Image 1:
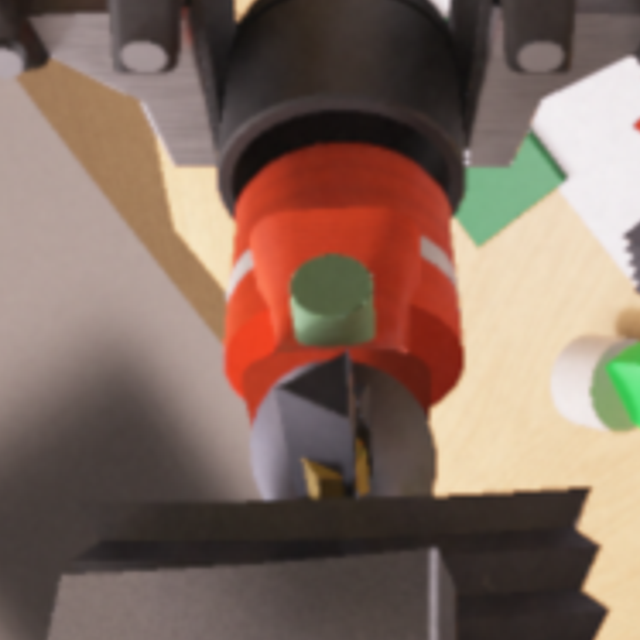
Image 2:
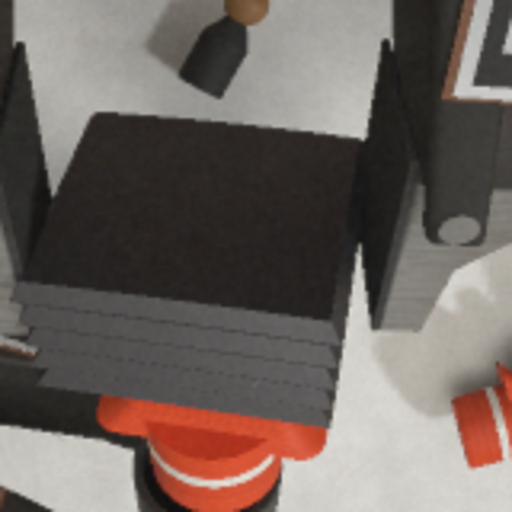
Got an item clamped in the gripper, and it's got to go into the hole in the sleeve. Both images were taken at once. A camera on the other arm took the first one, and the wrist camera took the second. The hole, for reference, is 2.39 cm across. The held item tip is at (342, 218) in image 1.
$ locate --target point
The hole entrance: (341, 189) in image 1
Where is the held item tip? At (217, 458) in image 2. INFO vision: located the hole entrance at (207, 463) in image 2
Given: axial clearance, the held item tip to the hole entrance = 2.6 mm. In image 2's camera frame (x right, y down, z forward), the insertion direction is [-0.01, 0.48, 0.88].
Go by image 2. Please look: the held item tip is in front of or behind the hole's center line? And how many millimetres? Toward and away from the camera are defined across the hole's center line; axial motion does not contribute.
0 mm
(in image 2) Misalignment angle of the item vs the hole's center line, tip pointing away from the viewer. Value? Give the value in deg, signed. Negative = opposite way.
-2
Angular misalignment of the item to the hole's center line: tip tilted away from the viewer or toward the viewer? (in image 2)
toward
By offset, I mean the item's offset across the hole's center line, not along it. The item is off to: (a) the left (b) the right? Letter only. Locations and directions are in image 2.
b
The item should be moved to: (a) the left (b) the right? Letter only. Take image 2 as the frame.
a
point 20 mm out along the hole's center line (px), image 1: (339, 345)
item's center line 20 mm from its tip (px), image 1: (344, 373)
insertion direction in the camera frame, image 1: [0.01, -0.80, 0.60]
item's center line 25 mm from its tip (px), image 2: (212, 378)
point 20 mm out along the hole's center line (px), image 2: (207, 406)
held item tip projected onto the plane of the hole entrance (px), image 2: (217, 465)
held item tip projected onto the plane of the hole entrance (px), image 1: (343, 200)
